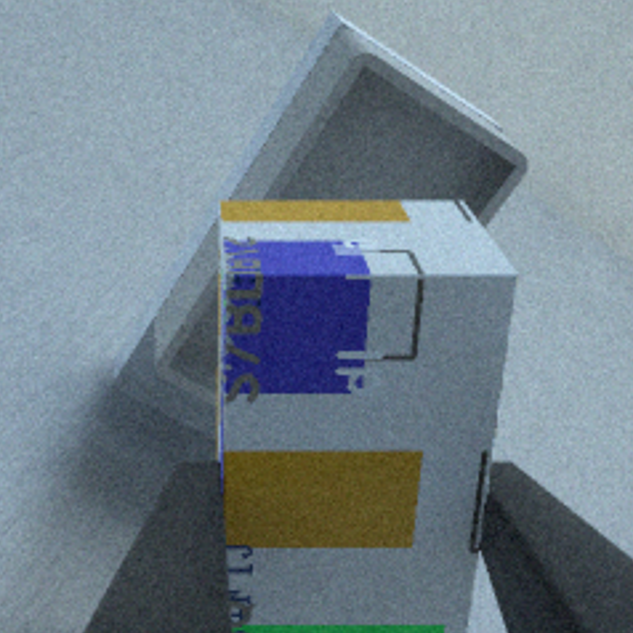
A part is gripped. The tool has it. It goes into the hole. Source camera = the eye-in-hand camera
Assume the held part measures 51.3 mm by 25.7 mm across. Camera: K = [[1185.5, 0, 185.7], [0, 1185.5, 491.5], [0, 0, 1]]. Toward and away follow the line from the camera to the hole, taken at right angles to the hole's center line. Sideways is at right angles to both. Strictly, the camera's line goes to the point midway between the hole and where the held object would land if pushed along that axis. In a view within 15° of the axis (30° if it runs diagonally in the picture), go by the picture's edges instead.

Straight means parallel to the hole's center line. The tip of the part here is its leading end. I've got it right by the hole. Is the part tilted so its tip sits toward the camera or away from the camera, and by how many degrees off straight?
Tip away from the camera, 2.6°

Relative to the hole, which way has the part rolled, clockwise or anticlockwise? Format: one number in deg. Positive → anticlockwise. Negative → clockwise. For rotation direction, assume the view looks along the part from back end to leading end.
+31.3

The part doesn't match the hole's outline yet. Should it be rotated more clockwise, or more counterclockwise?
It should be rotated more clockwise.

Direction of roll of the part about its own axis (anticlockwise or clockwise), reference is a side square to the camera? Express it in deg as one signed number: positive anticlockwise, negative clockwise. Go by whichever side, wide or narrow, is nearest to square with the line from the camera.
-15.4

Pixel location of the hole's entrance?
(334, 271)

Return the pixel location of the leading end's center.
(327, 418)

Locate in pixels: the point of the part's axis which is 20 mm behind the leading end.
(347, 503)

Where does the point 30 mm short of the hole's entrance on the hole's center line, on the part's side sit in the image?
(369, 354)

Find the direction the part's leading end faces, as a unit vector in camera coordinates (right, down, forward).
[0.00, -0.49, 0.87]

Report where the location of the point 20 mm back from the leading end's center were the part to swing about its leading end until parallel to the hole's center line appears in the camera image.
(354, 509)

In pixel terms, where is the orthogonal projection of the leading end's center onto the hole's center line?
(392, 410)

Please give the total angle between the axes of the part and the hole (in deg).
3.0 degrees
